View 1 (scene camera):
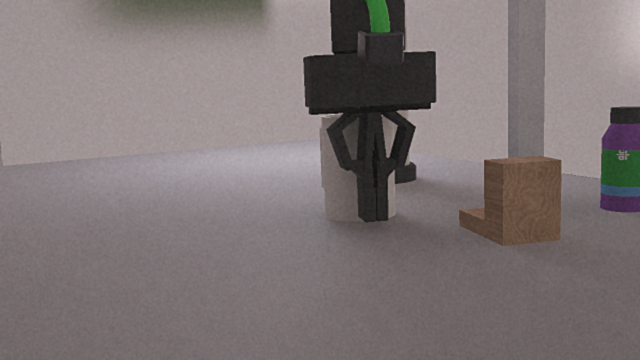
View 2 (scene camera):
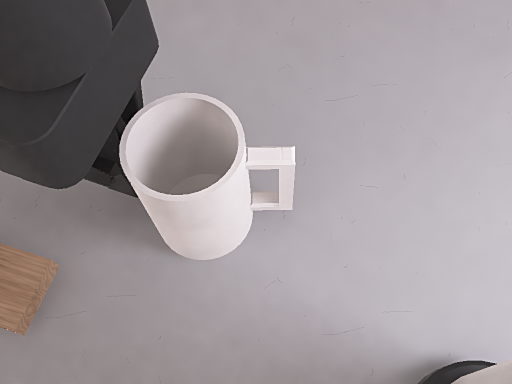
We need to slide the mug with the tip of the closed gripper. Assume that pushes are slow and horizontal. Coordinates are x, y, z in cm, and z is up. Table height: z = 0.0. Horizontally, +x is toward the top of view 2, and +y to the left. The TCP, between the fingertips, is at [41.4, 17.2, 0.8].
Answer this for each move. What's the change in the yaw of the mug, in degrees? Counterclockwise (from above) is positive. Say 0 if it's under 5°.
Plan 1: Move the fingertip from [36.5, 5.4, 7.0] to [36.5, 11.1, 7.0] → -31
